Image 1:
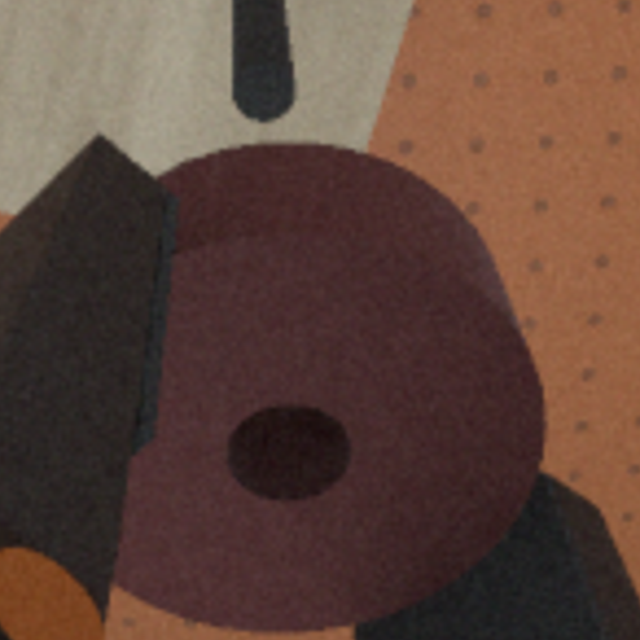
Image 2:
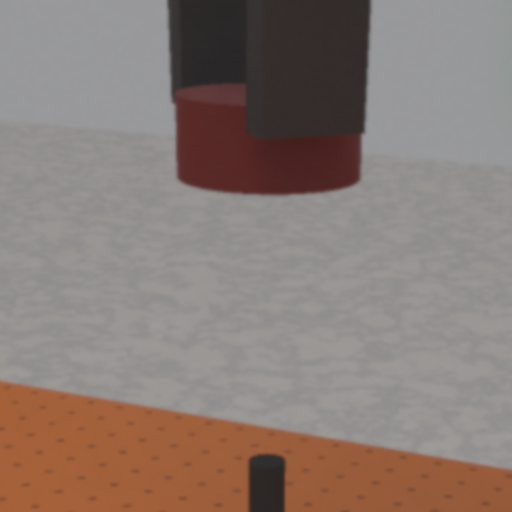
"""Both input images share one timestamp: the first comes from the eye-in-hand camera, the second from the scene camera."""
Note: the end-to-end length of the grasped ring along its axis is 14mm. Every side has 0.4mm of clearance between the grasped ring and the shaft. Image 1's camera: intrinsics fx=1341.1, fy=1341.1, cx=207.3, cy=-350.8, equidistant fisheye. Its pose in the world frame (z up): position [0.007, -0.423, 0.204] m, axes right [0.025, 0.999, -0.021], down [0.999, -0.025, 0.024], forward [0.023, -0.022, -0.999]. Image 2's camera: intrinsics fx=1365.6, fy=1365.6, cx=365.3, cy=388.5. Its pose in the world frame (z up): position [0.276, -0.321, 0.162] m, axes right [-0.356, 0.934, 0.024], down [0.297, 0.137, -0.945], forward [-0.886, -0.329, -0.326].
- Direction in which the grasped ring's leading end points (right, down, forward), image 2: [-0.02, 0.95, 0.33]
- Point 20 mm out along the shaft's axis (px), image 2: [266, 359]
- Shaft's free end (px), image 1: [264, 92]
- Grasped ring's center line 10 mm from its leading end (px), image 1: [286, 415]
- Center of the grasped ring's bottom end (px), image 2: [269, 177]
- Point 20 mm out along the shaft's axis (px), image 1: [268, 164]

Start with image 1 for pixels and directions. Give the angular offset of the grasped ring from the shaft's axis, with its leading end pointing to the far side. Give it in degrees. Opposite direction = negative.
0.0

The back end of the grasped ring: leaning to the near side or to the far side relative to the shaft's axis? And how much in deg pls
0.0°
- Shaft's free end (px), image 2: [266, 460]
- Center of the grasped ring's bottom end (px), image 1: [282, 340]
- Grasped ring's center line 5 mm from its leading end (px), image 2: [269, 149]
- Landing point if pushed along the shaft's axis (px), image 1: [267, 91]
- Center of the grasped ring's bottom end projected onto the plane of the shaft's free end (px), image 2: [268, 460]
